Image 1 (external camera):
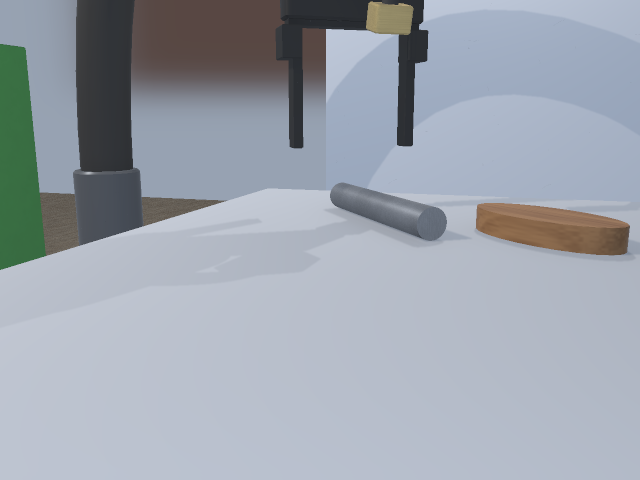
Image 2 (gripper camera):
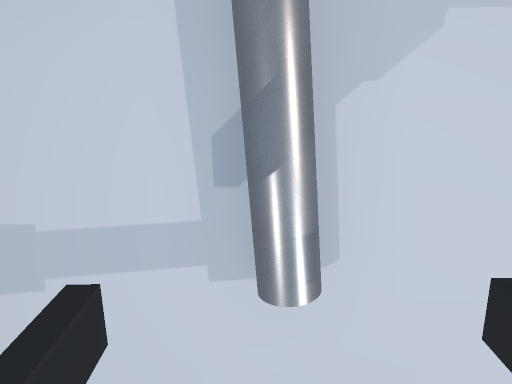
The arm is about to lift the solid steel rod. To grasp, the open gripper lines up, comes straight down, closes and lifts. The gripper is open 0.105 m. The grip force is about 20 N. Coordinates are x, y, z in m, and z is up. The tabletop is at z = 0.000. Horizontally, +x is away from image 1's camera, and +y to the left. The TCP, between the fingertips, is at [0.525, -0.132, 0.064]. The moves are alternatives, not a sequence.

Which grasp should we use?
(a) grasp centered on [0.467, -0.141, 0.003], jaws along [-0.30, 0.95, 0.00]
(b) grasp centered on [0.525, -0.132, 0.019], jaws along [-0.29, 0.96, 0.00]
(a)
